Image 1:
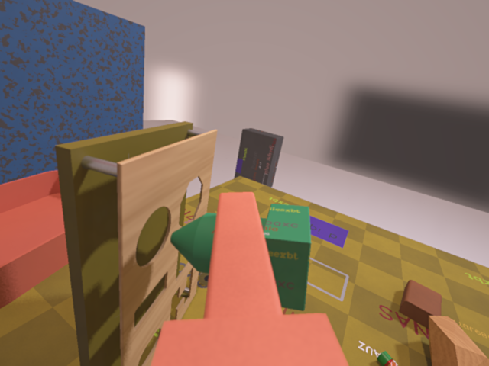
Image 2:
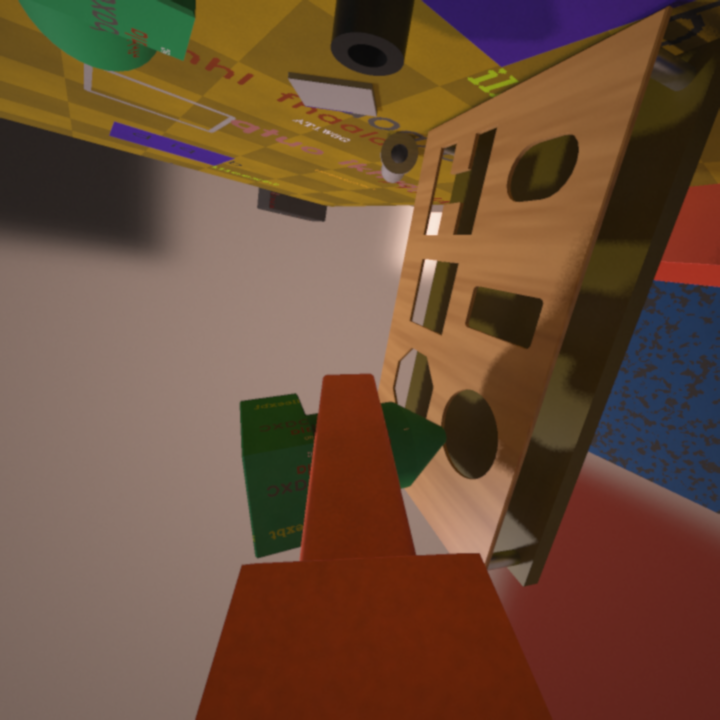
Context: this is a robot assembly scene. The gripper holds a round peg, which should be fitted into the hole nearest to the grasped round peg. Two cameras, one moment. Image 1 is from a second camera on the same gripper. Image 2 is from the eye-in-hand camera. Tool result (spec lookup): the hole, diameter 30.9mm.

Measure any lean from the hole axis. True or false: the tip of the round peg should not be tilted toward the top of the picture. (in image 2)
True

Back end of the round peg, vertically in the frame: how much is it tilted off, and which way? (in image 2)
9°, down

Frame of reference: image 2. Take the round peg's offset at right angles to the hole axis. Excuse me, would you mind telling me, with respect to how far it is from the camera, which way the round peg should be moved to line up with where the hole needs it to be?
Nearer the camera

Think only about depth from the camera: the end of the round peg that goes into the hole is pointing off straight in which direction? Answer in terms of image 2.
Toward the camera
